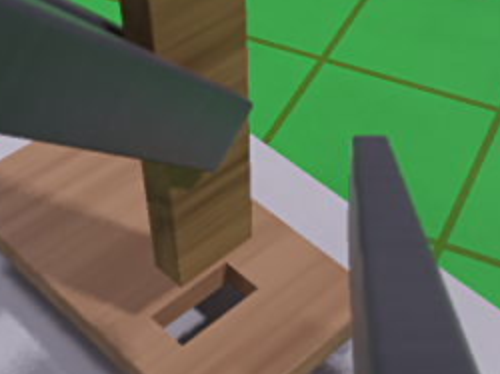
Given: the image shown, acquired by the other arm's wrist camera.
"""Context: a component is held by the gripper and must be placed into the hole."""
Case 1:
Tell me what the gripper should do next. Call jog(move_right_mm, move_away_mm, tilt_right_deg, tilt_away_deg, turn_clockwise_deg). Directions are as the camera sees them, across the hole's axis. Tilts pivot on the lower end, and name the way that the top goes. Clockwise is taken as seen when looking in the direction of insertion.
jog(-0.7, -0.5, 0, 0, 0)
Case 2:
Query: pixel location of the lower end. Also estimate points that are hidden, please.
[204, 255]
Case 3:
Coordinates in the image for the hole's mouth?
[205, 302]
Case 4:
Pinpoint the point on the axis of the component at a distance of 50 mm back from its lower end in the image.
[188, 46]
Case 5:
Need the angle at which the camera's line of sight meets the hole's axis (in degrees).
37.8°
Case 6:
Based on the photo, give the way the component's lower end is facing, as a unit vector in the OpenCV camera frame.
[-0.01, 0.69, 0.72]
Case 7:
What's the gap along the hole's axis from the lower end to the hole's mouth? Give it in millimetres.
14.0 mm
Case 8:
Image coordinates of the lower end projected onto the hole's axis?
[201, 257]
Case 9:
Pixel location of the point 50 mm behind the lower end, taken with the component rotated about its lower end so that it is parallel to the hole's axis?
[188, 46]
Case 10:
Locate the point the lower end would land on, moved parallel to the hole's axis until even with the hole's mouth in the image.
[208, 300]
